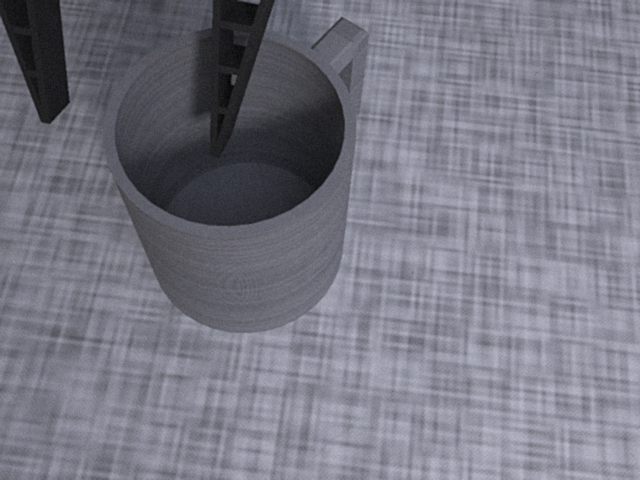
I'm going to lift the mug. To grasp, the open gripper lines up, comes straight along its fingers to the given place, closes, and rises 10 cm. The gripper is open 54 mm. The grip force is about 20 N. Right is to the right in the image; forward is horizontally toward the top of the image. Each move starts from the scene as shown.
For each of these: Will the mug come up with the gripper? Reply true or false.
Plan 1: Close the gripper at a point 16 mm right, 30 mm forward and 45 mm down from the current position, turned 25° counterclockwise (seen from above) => false
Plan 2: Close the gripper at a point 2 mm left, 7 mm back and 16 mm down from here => true
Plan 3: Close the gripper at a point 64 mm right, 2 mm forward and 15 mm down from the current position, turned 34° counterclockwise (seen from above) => true
